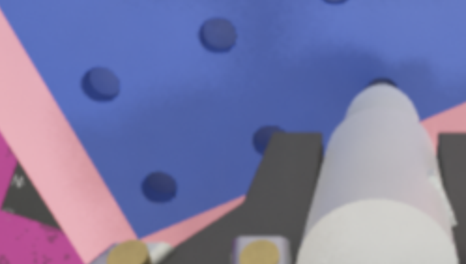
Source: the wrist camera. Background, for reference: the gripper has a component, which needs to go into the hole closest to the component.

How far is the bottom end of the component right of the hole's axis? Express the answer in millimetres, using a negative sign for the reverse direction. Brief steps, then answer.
Tip at (382, 98), hole at (381, 95)
Gap along the axis ≈ 2.0 mm
Pushed straight in, it lands at (381, 95)
Its miss has a component of 0.0 px left
Scale that way ≈ 4.56 px/mm
Offset = 0.0 / 4.56 = 0.0 mm
Final answer: 0.0
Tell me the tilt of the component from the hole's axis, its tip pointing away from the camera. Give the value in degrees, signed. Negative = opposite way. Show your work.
Tip at (382, 98)
50 mm back along its center line: (379, 207)
If it were straight, that would be at (421, 222)
The difference has a component of 25.6 px towards the camera
At about 6.68 px/mm, that's 25.6 / 6.68 = 3.8 mm
Its back end leans asin(3.8 / 50) = 4° that way, so its tip points away from the camera
Final answer: 4
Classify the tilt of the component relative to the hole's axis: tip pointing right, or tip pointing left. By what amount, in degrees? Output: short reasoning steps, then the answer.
Tip at (382, 98)
50 mm back along its center line: (379, 207)
If it were straight, that would be at (421, 222)
The difference has a component of 36.0 px left
At about 7.51 px/mm, that's 36.0 / 7.51 = 4.8 mm
Its back end leans asin(4.8 / 50) = 6° that way, so its tip points right
Final answer: right, 6°
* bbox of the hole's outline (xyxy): [364, 78, 398, 111]
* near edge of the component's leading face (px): (378, 84)
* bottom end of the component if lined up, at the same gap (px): (382, 98)
